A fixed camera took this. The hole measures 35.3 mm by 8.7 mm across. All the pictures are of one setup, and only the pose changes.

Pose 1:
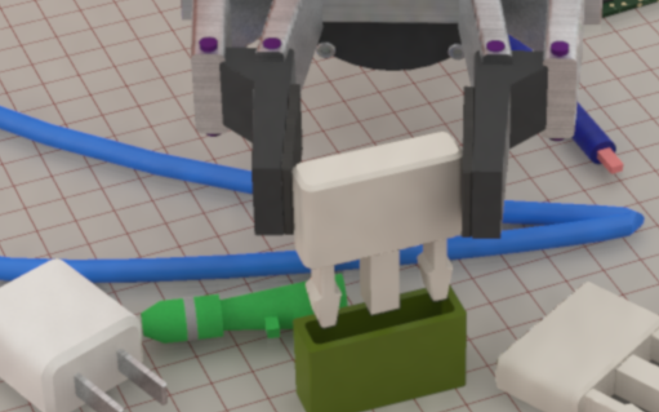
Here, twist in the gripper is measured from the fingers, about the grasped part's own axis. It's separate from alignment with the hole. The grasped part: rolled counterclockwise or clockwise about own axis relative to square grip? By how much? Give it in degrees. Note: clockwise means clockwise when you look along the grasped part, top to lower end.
Counterclockwise, 22°

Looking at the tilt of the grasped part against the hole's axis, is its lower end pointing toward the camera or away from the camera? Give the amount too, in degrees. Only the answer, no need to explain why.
0°

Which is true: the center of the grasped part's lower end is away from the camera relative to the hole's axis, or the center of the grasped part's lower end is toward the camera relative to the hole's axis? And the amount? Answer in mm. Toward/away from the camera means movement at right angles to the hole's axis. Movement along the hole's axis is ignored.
Toward, 0.1 mm

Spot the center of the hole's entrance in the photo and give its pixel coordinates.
(380, 316)

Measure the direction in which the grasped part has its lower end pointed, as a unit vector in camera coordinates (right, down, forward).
[0.02, 0.80, 0.60]

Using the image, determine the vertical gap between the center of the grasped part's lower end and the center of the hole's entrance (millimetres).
4.5 mm

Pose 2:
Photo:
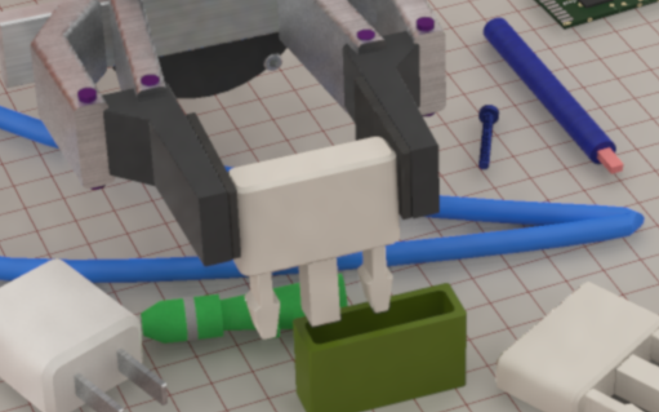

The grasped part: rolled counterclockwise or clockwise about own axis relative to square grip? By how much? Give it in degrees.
0°

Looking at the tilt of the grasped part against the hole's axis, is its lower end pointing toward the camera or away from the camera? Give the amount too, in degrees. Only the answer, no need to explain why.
Toward, 5°

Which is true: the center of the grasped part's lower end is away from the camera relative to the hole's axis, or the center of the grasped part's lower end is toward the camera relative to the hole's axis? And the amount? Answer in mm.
Toward, 3.4 mm

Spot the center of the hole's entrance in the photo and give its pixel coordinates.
(380, 316)

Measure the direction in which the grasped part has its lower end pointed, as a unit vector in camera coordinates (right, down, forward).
[0.05, 0.85, 0.53]

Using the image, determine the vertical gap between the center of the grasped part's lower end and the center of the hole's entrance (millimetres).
3.7 mm

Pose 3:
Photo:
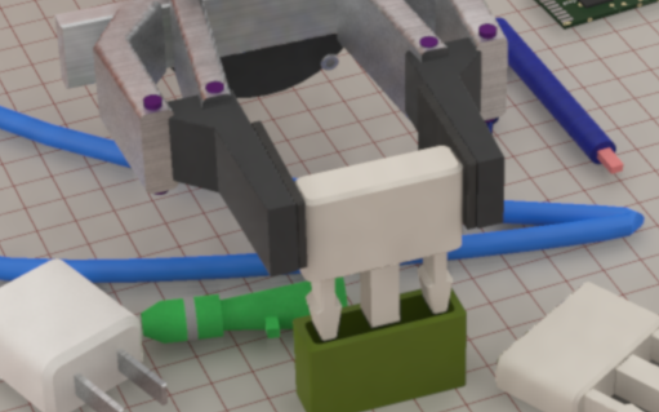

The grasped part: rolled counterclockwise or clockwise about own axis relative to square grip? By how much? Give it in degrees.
0°

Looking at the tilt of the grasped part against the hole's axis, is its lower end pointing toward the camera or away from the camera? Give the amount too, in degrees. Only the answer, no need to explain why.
0°

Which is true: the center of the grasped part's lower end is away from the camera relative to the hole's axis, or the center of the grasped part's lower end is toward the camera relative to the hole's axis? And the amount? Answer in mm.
0.0 mm

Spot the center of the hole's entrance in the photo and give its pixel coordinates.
(380, 316)

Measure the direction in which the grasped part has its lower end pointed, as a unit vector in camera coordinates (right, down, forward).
[0.02, 0.80, 0.60]

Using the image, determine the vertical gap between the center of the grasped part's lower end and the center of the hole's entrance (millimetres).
0.5 mm

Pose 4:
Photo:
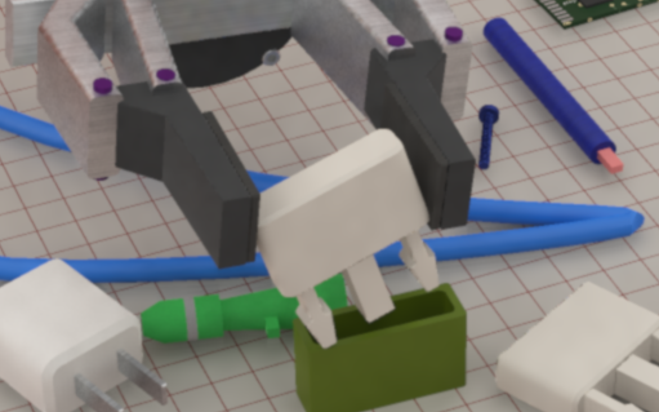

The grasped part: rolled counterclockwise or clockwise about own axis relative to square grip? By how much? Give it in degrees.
Counterclockwise, 1°

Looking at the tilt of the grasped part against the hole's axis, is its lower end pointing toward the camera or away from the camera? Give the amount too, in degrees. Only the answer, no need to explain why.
Away, 2°

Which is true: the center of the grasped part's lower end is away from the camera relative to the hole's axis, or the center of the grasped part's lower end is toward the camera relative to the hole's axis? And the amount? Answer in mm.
Toward, 2.3 mm

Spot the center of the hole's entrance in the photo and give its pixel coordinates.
(380, 316)

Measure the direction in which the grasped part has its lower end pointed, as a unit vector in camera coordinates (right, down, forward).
[0.30, 0.74, 0.60]

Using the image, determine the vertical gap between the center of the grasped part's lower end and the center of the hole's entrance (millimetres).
4.6 mm

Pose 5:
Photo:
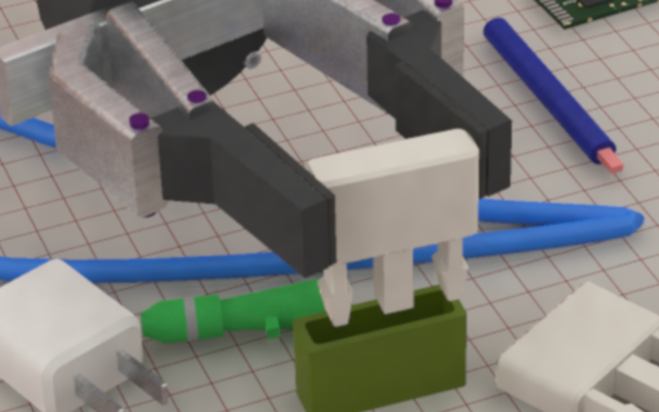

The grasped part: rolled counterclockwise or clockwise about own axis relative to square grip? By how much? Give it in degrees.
Clockwise, 17°

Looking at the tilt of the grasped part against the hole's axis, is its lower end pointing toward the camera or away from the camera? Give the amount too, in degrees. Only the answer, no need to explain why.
0°

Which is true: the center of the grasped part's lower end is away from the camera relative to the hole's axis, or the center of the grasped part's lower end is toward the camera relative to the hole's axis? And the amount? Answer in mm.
Toward, 8.1 mm

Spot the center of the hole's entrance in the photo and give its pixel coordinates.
(380, 316)

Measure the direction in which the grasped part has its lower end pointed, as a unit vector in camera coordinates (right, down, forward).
[0.02, 0.80, 0.60]

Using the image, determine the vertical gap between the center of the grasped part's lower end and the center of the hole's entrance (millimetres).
11.3 mm

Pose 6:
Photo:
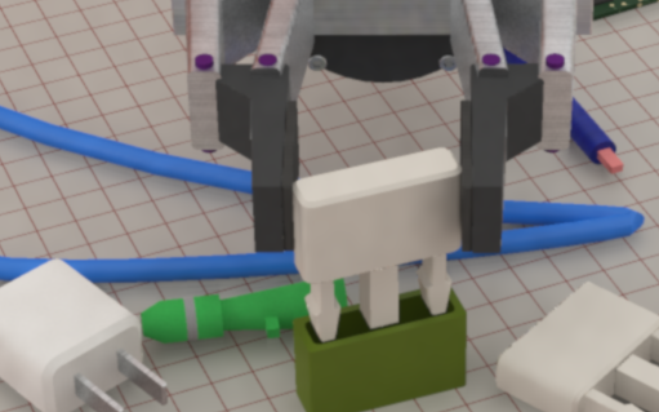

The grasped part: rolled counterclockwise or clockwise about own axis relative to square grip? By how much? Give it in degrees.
Counterclockwise, 20°

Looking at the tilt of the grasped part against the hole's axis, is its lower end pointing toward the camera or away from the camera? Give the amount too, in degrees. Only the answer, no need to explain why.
0°

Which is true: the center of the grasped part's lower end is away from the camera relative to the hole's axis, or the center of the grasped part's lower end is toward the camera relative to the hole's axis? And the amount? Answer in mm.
Toward, 0.1 mm

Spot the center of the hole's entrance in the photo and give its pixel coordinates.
(380, 316)

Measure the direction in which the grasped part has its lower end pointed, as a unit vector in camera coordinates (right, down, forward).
[0.01, 0.79, 0.61]

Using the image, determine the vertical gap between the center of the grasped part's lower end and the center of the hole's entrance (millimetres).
0.2 mm

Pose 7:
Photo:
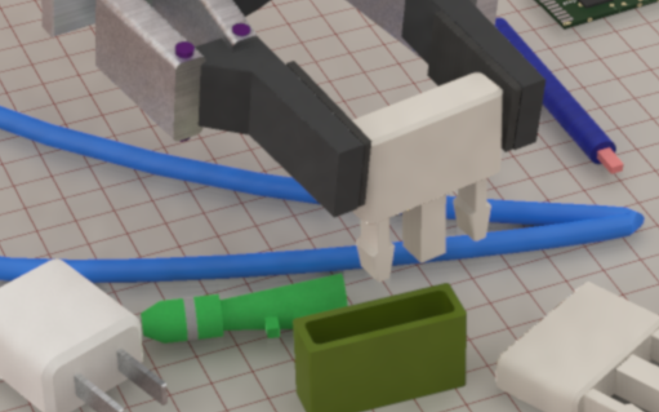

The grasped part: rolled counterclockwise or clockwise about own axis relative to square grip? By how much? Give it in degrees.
0°

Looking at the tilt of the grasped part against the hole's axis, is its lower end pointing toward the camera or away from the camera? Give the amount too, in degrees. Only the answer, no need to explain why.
0°

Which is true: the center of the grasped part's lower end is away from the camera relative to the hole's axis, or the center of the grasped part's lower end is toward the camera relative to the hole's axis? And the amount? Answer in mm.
Away, 13.0 mm

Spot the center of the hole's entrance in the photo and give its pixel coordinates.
(380, 316)

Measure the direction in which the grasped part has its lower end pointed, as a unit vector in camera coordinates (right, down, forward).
[0.01, 0.80, 0.60]

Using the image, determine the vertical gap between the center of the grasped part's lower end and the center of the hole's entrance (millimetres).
9.3 mm

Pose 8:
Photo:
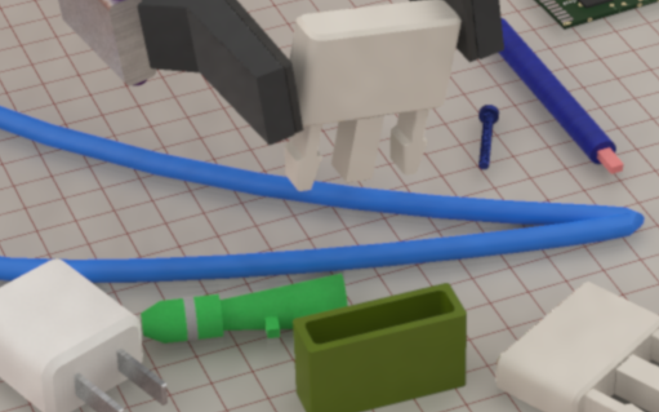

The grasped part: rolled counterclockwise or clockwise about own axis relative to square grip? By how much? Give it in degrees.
0°

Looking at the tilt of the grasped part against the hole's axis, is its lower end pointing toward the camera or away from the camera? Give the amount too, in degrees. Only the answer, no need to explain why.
Toward, 4°

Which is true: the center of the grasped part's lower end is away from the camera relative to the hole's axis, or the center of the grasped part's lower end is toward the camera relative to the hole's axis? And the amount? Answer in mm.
Away, 12.2 mm

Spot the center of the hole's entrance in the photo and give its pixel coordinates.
(380, 316)

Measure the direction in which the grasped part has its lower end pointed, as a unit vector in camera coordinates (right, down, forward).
[-0.15, 0.83, 0.54]

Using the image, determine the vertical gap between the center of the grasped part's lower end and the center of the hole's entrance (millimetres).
33.2 mm
